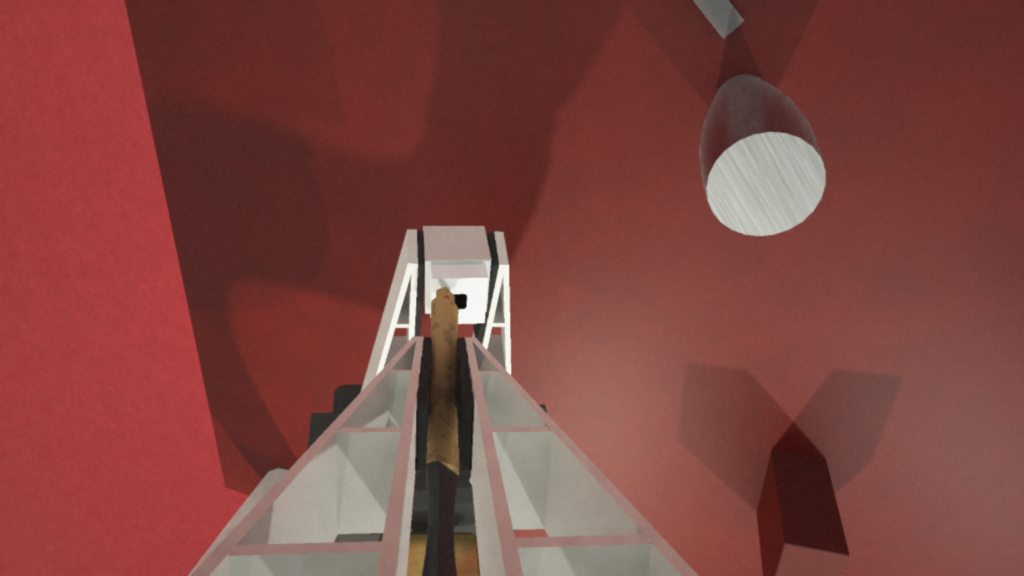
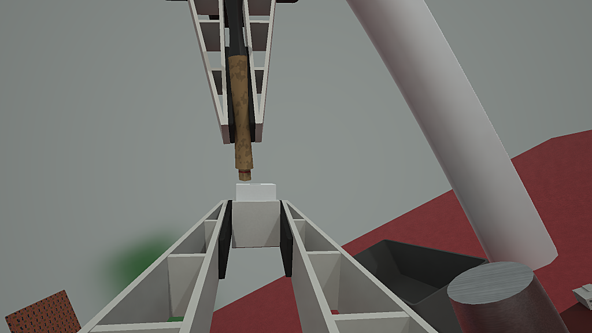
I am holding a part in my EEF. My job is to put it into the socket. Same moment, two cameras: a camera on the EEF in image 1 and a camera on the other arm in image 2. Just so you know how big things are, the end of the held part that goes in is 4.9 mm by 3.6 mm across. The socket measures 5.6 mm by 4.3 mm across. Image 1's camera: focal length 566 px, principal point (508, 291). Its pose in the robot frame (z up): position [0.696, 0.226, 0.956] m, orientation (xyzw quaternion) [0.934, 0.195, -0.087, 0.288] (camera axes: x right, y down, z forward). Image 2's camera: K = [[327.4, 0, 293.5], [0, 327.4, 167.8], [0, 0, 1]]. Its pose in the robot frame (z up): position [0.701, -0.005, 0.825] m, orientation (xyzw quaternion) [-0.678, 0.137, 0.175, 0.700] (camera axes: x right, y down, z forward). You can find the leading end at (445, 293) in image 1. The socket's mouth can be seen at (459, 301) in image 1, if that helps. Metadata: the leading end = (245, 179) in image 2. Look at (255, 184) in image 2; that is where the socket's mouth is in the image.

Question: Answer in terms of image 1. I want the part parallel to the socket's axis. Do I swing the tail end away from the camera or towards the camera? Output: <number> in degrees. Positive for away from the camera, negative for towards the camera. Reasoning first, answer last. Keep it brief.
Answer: If it were straight, the part would be seen about 40° from end-on
It's seen about 50° from end-on
Its tail end leans 50 - 40 = 10° away from the camera, so its leading end points towards the camera
Answer: -10
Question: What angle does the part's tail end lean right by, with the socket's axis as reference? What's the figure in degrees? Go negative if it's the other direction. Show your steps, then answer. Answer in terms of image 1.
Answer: Leading end at (445, 293)
50 mm back along its center line: (442, 470)
If it were straight, that would be at (460, 448)
The difference has a component of 21.3 px left
At about 4.81 px/mm, that's 21.3 / 4.81 = 4.4 mm
Its tail end leans asin(4.4 / 50) = 5° that way, so its leading end points right
Answer: -5
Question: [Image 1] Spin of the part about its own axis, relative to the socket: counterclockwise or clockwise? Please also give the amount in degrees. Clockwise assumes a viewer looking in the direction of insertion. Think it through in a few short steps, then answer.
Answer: Across its leading end, its midline runs from (439, 295) to (451, 291)
Matched to the socket, that would run from (438, 293) to (451, 293)
So it's rolled about 30° counterclockwise
Answer: 30° counterclockwise
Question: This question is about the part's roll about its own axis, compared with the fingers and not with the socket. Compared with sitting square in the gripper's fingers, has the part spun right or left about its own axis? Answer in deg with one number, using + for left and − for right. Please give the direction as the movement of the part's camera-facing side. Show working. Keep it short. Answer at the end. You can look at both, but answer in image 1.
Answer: Across its leading end, its midline runs from (439, 295) to (451, 291)
Square in the fingers, that would run from (438, 293) to (451, 293)
So it's rolled about 30° left
Answer: 30
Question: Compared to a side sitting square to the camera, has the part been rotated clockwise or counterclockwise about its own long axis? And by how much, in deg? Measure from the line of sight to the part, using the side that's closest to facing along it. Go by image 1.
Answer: 29° counterclockwise
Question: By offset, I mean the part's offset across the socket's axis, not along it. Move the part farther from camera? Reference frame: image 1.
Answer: Yes
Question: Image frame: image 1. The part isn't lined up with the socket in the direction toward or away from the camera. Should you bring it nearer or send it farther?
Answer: Farther
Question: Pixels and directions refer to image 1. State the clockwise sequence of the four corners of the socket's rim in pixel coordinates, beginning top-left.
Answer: (451, 294), (467, 293), (466, 309), (451, 309)
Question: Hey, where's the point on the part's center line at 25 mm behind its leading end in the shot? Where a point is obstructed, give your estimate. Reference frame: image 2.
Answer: (241, 120)
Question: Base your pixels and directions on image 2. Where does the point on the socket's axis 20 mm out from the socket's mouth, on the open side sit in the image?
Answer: (255, 135)
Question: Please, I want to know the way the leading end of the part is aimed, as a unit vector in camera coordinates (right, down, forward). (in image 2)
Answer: [0.04, 0.99, 0.17]
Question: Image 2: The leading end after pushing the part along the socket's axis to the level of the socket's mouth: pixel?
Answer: (245, 183)
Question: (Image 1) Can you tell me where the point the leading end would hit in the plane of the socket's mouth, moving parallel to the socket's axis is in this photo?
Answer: (444, 289)
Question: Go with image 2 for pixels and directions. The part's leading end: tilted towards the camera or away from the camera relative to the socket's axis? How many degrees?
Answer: 10° away
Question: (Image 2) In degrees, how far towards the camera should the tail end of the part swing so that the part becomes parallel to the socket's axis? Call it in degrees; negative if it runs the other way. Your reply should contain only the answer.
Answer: -10
